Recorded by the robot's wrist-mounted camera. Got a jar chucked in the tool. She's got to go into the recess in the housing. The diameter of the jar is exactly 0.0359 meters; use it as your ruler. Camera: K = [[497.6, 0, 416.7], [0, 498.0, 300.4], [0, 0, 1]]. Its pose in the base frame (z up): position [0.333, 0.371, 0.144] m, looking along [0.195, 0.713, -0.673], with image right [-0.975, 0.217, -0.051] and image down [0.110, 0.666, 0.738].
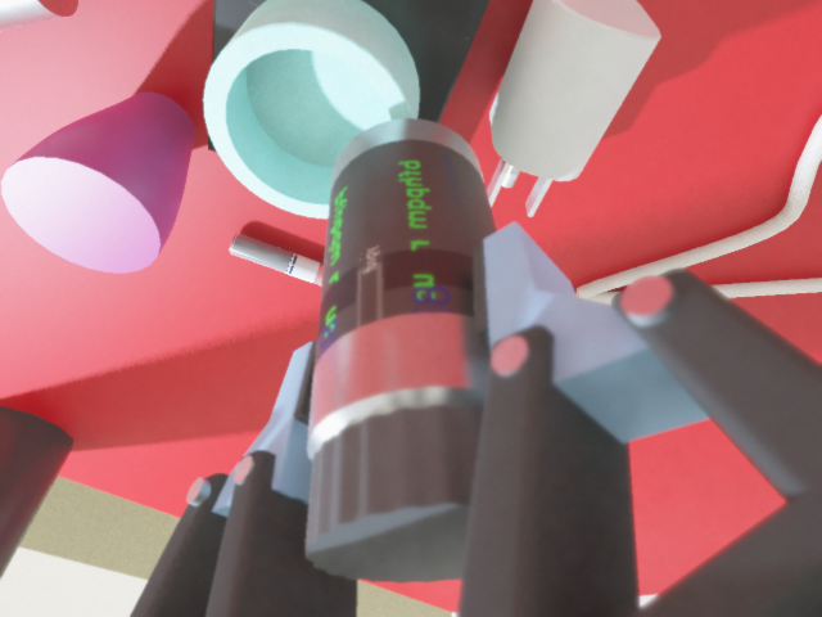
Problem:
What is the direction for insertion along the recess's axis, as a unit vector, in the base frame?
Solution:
[0.00, 0.00, -1.00]
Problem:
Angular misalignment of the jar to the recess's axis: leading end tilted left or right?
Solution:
left
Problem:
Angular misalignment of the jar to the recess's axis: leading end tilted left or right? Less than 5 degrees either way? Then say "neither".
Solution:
left
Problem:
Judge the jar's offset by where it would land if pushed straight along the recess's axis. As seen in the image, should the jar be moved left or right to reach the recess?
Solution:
Left
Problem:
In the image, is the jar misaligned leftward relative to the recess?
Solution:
No
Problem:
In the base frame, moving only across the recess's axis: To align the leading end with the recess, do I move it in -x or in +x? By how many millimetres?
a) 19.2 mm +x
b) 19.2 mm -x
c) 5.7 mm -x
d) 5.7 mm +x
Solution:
a
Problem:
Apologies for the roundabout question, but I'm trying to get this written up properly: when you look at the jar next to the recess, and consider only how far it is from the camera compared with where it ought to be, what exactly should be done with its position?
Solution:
Move it closer to the camera
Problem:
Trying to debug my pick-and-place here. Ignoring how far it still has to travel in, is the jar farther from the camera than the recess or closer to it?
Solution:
Farther
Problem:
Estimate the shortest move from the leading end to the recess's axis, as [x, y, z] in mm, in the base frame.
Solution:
[19.2, -15.3, 0.0]
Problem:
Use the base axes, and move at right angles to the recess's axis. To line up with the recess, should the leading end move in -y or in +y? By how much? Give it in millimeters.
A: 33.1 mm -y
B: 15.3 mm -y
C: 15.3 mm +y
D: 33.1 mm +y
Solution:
B
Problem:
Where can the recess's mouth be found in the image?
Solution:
[310, 136]
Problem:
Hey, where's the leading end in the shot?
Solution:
[406, 183]
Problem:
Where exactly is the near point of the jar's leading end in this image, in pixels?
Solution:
[425, 124]
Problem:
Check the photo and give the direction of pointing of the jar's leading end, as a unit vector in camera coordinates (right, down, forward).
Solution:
[-0.06, -0.75, 0.66]
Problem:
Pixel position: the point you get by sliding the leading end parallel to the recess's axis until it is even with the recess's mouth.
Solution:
[407, 179]
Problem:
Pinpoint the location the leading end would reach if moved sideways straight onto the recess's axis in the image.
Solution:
[309, 140]
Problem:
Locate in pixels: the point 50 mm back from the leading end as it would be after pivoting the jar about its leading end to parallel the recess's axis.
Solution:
[388, 349]
